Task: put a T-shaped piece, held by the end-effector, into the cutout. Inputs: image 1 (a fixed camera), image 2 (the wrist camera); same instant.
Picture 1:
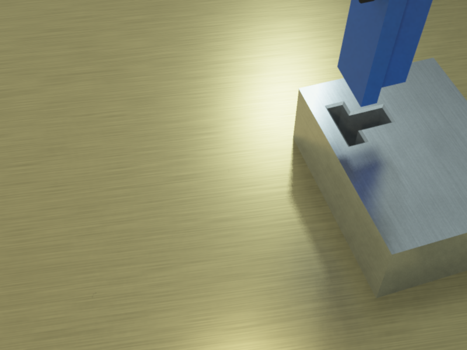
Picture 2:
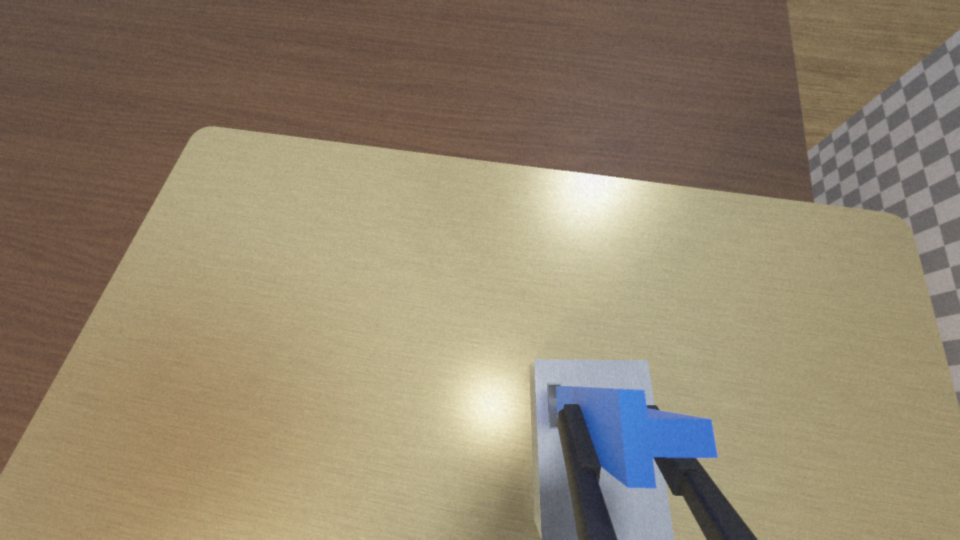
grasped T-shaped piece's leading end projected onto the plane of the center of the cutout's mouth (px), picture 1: (364, 122)
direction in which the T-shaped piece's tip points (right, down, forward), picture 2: [0.04, 0.30, 0.95]
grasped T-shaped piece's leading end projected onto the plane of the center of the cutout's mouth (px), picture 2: (569, 409)
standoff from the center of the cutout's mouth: 23.8 mm
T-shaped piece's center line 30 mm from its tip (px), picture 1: (391, 21)
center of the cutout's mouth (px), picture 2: (569, 405)
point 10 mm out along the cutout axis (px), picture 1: (367, 102)

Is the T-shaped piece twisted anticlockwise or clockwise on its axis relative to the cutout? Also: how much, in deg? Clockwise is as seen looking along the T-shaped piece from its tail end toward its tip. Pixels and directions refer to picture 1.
0°

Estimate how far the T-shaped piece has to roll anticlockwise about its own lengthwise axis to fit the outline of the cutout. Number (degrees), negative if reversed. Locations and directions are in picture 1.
0

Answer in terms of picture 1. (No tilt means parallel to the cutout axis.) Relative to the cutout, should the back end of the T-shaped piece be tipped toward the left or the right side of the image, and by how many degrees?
Toward the left side, 2 degrees

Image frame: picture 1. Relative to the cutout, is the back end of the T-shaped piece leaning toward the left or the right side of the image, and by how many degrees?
Toward the right side, 2 degrees
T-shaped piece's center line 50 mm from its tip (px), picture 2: (610, 419)
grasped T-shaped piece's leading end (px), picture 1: (374, 80)
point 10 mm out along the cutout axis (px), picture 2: (573, 405)
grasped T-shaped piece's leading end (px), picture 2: (579, 409)
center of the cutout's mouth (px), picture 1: (363, 119)
